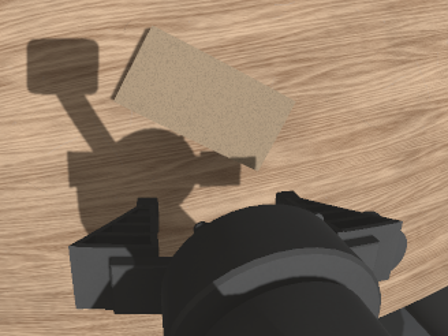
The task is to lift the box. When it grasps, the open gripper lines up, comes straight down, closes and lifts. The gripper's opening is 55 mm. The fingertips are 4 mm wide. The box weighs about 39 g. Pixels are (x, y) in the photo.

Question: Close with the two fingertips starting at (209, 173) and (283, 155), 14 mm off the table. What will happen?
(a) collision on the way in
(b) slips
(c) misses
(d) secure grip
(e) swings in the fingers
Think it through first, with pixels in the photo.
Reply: Way in: clear.
The fingers overlap it by 13 mm from their tips.
They meet a corner or a slope.
That's too steep for friction to hold.
Answer: b
